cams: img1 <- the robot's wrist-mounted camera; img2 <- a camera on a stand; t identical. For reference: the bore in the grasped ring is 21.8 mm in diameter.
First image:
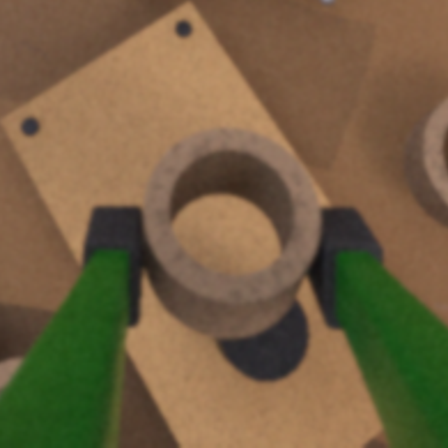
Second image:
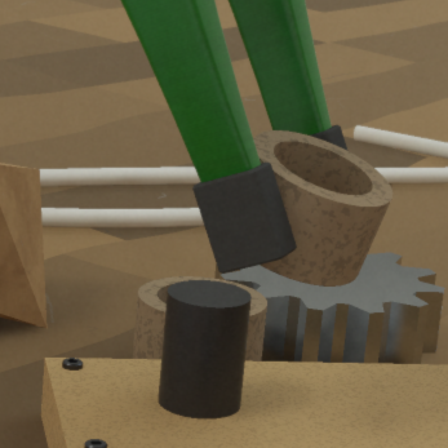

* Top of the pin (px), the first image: [264, 330]
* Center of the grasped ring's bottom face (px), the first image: [223, 250]
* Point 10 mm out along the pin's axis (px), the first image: [270, 331]
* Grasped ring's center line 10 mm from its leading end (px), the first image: [227, 230]
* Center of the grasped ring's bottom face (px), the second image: [289, 247]
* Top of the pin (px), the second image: [209, 293]
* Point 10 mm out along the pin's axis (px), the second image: [213, 247]
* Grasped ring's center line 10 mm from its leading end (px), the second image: [307, 206]
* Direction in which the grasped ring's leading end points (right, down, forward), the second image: [-0.37, 0.84, 0.39]
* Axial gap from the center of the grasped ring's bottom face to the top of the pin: 10.8 mm
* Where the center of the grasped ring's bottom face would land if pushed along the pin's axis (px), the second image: [284, 296]
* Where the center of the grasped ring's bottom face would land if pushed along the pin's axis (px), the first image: [219, 254]
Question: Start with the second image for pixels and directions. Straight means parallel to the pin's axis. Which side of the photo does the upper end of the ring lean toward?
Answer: The right.
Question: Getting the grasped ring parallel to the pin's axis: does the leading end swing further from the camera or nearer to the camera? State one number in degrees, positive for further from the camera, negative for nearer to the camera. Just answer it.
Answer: -7
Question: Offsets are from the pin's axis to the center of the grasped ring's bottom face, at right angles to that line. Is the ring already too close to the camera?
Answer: No
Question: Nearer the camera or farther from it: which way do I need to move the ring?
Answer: Nearer the camera.
